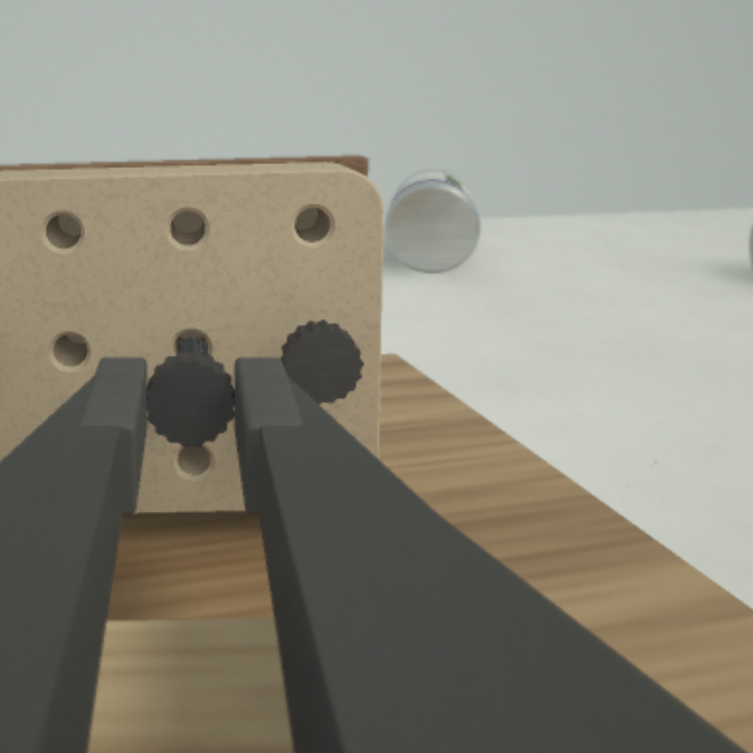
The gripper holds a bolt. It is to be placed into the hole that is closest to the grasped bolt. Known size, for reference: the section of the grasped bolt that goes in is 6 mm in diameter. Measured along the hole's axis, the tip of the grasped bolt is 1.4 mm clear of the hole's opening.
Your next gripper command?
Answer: It's lined up and straight, so push it straight in.
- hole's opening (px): (191, 348)
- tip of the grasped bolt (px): (192, 350)
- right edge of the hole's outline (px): (208, 348)
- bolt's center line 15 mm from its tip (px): (191, 378)
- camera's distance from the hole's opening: 14.8 cm
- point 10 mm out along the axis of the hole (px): (191, 366)
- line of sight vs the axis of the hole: 19 deg
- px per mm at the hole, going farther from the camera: 4.9
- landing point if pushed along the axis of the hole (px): (192, 348)
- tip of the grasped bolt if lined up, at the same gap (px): (191, 351)
